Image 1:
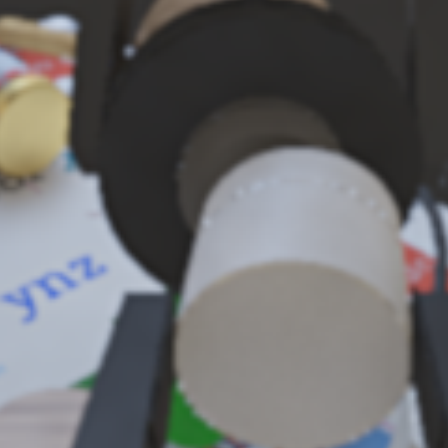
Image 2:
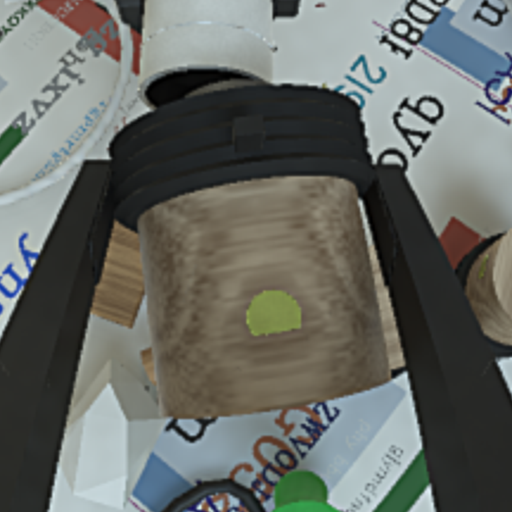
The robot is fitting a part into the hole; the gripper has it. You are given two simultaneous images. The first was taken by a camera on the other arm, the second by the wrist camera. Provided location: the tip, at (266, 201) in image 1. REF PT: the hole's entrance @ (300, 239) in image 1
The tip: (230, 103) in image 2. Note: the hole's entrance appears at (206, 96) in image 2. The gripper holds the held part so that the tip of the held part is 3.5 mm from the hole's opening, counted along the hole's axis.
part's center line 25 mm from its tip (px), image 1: (253, 133)
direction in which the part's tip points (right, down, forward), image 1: [0.07, 0.49, -0.87]
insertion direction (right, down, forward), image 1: [-0.08, 0.50, -0.86]
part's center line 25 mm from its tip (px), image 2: (248, 220)
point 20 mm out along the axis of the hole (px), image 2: (203, 185)
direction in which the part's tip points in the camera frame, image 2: [-0.14, -0.92, 0.37]
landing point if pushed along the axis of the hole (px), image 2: (230, 87)
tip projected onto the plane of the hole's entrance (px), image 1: (265, 212)

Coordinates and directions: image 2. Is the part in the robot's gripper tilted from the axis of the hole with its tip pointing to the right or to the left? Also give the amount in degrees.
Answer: 9 degrees left

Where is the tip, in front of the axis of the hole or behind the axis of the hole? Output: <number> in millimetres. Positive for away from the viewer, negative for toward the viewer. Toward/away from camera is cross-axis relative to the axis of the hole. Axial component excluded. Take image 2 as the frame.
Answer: -4.6

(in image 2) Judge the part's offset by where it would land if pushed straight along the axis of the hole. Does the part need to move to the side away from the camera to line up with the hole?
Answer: Yes

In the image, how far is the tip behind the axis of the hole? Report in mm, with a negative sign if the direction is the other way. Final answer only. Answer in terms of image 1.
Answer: -4.1
